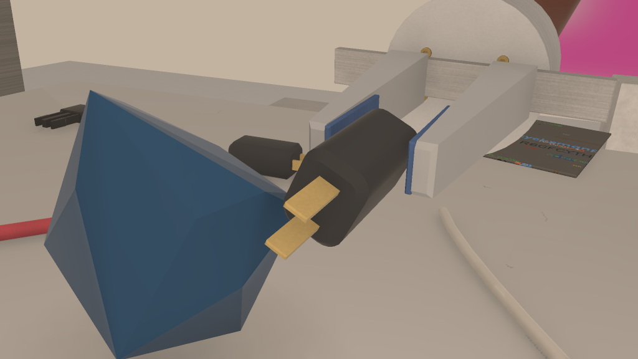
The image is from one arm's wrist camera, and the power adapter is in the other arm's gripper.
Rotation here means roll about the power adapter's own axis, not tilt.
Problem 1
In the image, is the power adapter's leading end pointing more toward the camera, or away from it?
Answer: Toward
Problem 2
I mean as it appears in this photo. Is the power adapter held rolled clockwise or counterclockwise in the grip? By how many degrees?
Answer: 26 degrees clockwise
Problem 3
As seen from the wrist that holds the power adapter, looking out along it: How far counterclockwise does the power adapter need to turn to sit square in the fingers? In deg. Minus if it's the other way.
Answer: -26
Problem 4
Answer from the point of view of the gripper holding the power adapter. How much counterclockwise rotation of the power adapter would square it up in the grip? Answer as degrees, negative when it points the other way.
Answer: -26
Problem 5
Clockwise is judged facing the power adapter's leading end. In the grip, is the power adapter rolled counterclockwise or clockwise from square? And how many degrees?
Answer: 26 degrees clockwise
